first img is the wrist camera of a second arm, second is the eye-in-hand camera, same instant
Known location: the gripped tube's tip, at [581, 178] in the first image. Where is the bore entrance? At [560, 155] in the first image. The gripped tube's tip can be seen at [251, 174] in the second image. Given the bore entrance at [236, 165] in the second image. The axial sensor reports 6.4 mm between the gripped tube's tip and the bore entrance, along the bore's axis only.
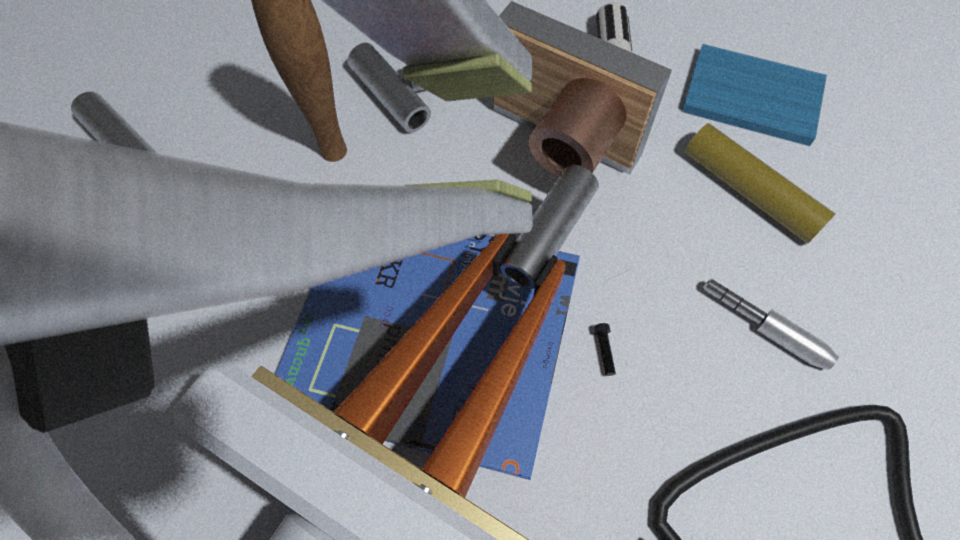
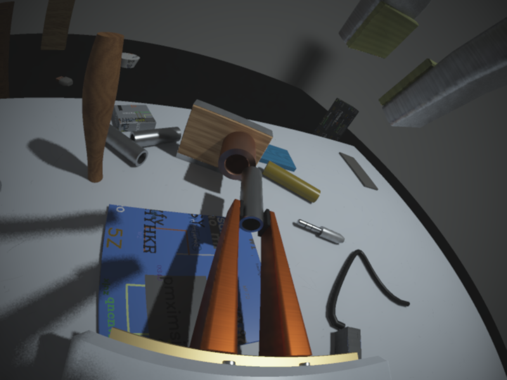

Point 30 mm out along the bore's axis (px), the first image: [527, 204]
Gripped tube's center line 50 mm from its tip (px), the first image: [525, 264]
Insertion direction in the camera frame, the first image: [0.52, -0.77, 0.37]
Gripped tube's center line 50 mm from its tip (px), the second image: [251, 217]
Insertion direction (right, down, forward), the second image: [0.00, -0.64, 0.77]
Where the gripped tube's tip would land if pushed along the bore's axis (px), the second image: [251, 170]
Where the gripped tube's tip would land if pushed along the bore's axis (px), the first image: [588, 168]

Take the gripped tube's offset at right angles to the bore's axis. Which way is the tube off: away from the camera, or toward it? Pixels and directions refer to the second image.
away

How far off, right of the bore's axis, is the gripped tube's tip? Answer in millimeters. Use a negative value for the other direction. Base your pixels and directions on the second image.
+13.2

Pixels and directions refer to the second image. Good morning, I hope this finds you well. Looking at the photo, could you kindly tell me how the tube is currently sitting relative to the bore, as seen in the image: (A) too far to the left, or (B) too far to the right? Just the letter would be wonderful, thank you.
B

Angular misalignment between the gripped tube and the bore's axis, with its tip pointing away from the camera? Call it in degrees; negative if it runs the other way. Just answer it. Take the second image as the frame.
0
